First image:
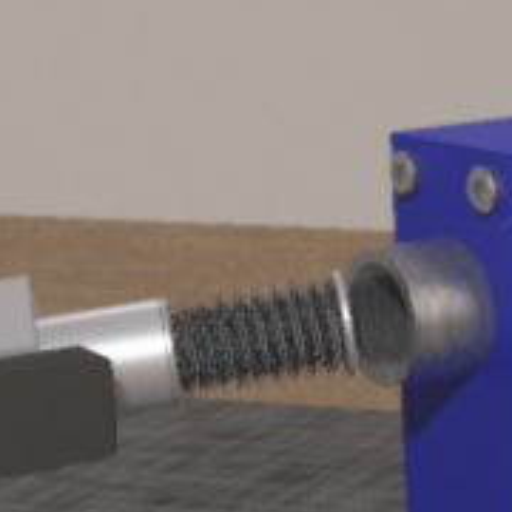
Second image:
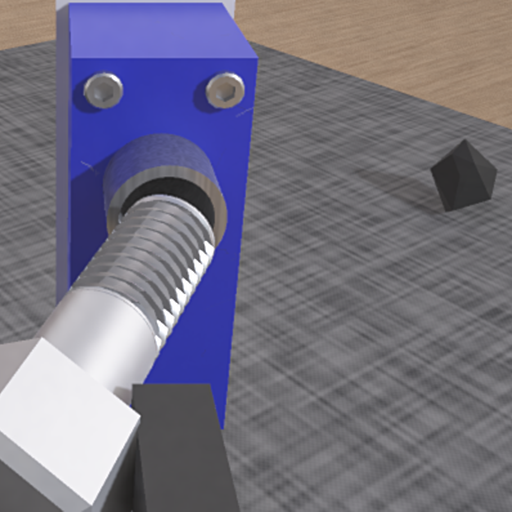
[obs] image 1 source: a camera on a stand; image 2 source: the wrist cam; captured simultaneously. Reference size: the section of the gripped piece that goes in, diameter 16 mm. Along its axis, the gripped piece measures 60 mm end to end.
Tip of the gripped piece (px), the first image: x=348, y=322
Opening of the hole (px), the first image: x=377, y=317
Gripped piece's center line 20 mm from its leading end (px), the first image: x=211, y=345
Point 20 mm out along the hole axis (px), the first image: x=258, y=337
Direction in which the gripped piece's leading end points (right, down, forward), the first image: [0.99, -0.16, 0.02]
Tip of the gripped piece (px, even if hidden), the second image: x=170, y=234
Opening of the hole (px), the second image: x=166, y=220
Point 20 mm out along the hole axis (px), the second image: x=182, y=284
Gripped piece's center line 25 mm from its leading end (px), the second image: x=108, y=329
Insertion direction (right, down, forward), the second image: [0.00, -0.40, 0.92]
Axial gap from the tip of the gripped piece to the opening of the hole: 5 mm
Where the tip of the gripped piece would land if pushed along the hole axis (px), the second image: x=166, y=220
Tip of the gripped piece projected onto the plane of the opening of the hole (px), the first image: x=377, y=317
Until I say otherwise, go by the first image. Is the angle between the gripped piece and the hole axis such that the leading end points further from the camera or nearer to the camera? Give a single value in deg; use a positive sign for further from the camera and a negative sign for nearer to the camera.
-27
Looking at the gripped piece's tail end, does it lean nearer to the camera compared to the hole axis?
No
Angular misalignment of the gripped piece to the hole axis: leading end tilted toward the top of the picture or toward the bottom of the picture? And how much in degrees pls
0°
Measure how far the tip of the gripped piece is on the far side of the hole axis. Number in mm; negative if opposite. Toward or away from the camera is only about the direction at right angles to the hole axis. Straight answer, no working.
0
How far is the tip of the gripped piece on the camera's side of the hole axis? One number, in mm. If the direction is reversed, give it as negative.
0
